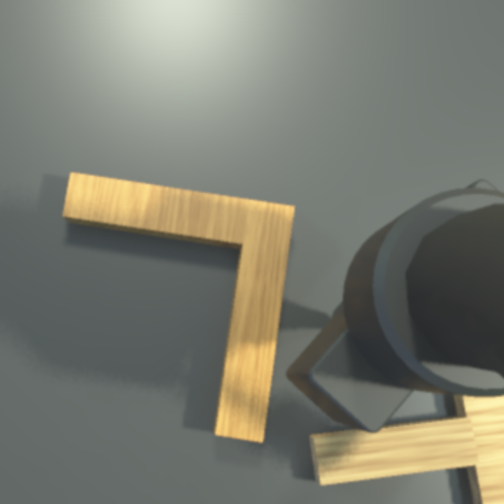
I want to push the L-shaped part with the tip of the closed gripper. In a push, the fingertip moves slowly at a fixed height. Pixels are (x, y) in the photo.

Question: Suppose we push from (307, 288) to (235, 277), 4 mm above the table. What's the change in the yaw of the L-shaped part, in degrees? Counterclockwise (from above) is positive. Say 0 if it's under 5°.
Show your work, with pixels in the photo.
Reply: In the photo, it goes mostly left.
The center of mass is at (210, 271).
The push's line passes through the center of mass.
Pushing left, through the center of mass, slides it with almost no turn.
Answer: 0
